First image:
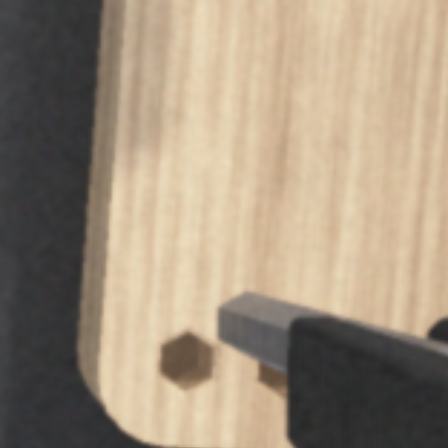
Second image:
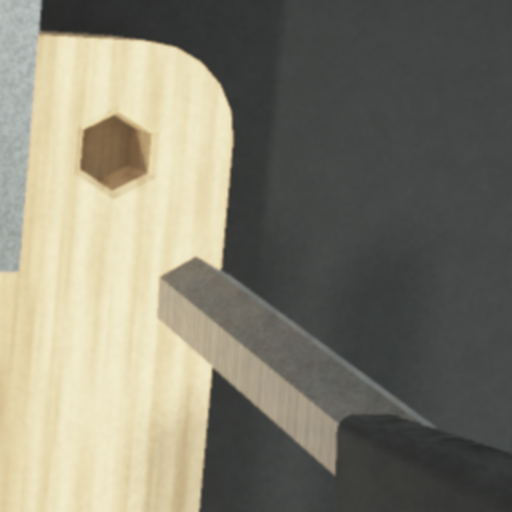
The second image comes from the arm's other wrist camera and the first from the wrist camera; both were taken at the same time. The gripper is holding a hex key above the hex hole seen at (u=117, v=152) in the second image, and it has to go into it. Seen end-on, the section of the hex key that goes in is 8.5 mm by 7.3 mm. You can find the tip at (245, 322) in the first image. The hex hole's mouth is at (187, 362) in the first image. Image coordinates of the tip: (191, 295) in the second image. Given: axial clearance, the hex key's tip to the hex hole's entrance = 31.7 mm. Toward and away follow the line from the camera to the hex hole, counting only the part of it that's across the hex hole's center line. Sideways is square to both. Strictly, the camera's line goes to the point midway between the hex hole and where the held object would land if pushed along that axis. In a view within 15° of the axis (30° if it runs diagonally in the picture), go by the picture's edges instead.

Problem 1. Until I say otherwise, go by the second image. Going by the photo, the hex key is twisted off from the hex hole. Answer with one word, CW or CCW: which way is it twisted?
CCW
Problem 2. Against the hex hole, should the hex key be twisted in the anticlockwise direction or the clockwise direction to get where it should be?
clockwise
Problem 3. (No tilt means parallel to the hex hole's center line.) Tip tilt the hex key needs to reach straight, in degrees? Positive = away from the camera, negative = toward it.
+4°
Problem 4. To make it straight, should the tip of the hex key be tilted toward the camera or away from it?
The tip should be tilted 4° away from the camera.
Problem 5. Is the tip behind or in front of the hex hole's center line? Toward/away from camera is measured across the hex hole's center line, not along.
Behind
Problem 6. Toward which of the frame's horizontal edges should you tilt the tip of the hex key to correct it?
Toward the bottom edge
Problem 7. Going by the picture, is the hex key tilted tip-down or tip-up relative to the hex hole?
tip-up
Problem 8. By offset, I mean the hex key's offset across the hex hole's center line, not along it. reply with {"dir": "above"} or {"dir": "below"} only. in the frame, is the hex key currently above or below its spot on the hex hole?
{"dir": "below"}
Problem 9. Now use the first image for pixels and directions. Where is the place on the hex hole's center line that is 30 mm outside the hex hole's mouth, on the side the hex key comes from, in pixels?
(240, 408)
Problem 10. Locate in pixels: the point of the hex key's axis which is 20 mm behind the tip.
(283, 336)
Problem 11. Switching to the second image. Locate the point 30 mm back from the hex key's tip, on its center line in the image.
(298, 381)
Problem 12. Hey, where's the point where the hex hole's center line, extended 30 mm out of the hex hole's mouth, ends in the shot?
(189, 179)
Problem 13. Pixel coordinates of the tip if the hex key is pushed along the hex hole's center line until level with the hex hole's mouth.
(115, 251)
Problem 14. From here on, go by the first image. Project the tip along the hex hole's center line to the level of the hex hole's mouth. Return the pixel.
(188, 285)
